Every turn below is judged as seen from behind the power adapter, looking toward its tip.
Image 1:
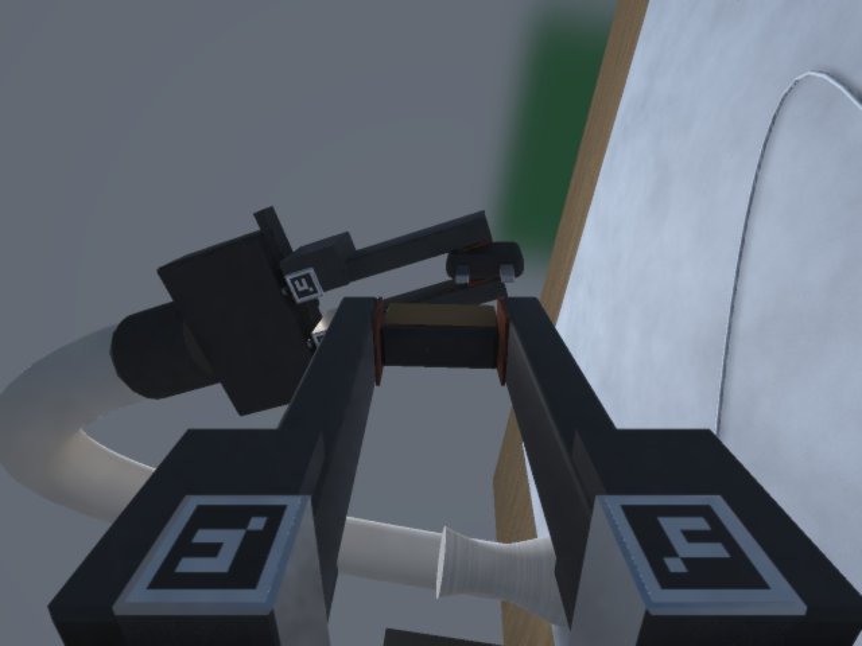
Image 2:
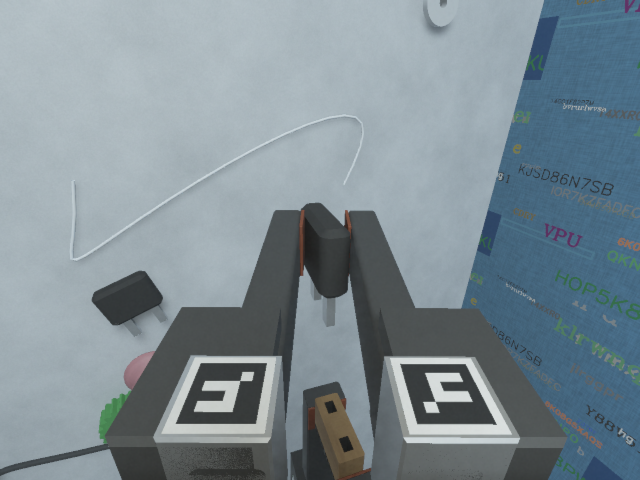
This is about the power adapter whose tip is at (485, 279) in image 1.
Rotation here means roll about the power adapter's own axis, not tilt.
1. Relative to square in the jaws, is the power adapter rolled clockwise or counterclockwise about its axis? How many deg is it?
counterclockwise, 16°
